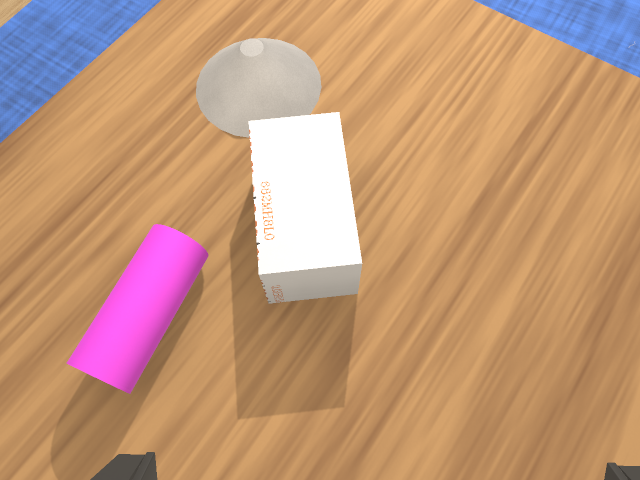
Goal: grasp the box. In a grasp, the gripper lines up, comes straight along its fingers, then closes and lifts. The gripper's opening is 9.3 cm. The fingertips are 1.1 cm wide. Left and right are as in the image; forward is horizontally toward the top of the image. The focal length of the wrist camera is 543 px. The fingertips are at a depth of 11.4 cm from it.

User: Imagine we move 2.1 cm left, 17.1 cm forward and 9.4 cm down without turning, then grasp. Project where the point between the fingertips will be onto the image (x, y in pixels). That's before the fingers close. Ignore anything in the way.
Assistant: (305, 104)

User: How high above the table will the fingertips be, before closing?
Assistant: 4.9 cm

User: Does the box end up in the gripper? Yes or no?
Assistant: No
